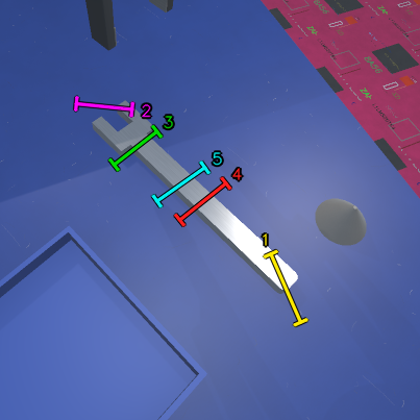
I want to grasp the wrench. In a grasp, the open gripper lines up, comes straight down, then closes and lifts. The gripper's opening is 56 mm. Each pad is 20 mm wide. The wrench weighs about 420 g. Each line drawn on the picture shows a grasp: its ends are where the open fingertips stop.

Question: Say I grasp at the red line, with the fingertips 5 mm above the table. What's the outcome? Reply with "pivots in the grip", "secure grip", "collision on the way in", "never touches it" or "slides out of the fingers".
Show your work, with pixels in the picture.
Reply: Open fingertips: (179, 220) and (225, 183)
Way in: clear.
The fingers overlap it by 6 mm from their tips.
Width at the pads: 19 mm
Once gripped, the pads press on it head-on.
Weight: about 420 g
Center of mass: (182, 183), 25 mm horizontally from the middle of where it's gripped
The pads can hold that.
Answer: secure grip
